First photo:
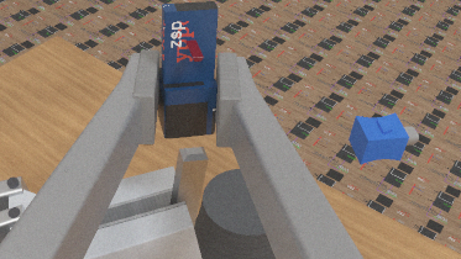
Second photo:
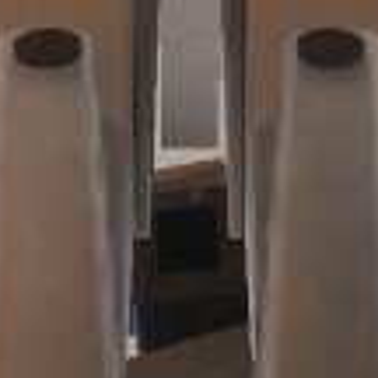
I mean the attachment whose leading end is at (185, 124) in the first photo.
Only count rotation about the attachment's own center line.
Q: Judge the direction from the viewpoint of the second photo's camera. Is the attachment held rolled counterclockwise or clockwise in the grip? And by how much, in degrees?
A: Clockwise, 13 degrees

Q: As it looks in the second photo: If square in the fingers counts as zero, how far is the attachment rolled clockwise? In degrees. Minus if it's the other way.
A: 13

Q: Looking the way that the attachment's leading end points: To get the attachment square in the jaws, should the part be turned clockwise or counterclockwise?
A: Clockwise

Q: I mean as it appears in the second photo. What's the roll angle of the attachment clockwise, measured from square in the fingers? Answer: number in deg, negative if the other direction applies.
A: 13
